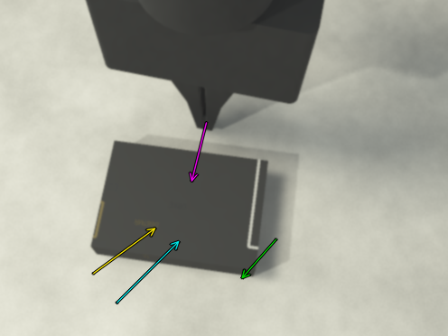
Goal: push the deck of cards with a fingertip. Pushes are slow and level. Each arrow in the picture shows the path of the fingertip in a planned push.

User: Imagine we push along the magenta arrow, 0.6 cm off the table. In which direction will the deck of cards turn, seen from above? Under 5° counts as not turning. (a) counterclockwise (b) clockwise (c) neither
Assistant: c
